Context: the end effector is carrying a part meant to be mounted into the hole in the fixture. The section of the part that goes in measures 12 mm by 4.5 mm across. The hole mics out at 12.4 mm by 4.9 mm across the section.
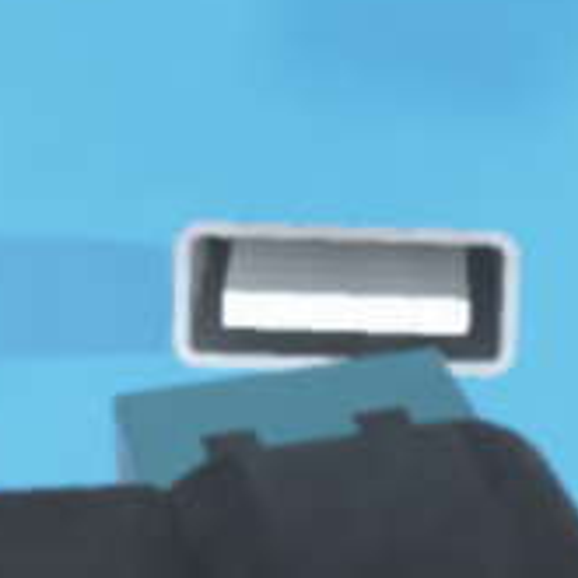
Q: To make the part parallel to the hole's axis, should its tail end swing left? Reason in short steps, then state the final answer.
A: Tip at (279, 426)
10 mm back along its center line: (337, 549)
If it were straight, that would be at (267, 551)
The difference has a component of 69.7 px right
At about 30.45 px/mm, that's 69.7 / 30.45 = 2.3 mm
Its tail end leans asin(2.3 / 10) = 13° that way, so its tip points left
=> Yes
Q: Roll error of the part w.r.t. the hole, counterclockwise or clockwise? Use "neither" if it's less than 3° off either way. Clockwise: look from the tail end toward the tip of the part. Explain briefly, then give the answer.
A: Across its tip, its midline runs from (114, 451) to (441, 402)
Matched to the hole, that would run from (113, 437) to (441, 416)
So it's rolled about 5° counterclockwise
=> Counterclockwise
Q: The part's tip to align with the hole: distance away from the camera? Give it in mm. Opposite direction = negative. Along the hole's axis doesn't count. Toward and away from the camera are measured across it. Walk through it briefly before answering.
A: Tip at (279, 426), hole at (346, 298)
Gap along the axis ≈ 10.6 mm
Pushed straight in, it lands at (291, 316)
Its miss has a component of 21.5 px away from the camera
Scale that way ≈ 24.33 px/mm
Offset = 21.5 / 24.33 = 0.9 mm
=> -0.9
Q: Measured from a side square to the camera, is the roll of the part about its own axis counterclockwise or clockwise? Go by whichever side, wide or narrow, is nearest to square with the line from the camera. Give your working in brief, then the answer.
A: Across its tip, its midline runs from (114, 451) to (441, 402)
Square to the camera, that would run from (128, 503) to (429, 350)
So it's rolled about 20° clockwise
=> Clockwise
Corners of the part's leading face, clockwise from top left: (109, 391), (438, 344), (444, 460), (118, 510)
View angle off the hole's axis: 21°
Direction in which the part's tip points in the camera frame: [-0.23, -0.15, 0.96]
